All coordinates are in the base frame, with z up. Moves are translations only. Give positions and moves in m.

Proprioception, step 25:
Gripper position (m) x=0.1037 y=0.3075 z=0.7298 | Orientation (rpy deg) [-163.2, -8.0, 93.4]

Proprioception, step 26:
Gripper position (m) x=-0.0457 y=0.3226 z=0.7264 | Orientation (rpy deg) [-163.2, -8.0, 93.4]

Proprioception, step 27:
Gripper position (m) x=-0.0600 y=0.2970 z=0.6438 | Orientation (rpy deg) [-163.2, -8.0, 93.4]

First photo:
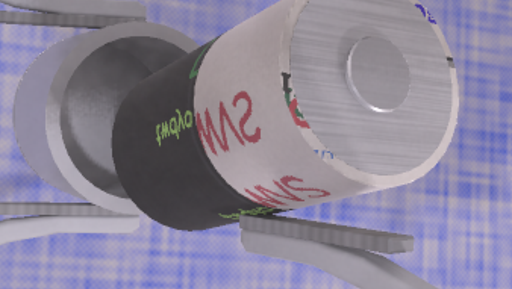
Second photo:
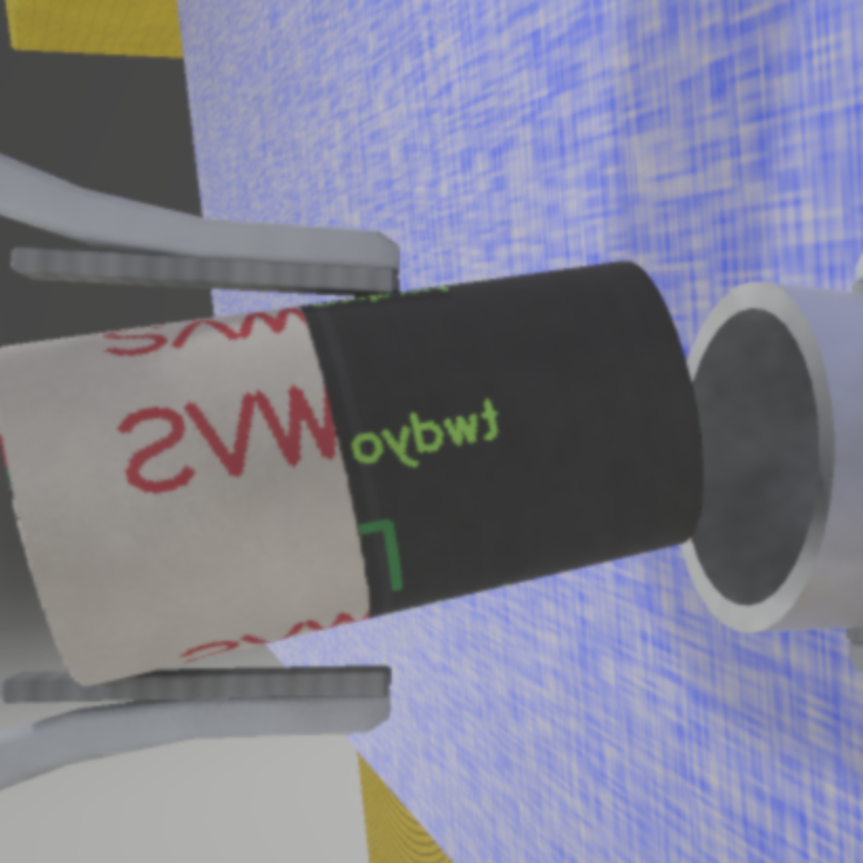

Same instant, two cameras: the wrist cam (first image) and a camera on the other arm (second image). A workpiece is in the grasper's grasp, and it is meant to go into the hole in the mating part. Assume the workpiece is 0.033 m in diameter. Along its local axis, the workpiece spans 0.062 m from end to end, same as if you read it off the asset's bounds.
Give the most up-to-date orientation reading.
[-163.2, -8.0, 93.4]
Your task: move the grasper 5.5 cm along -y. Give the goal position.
x=-0.0600 y=0.2420 z=0.6438
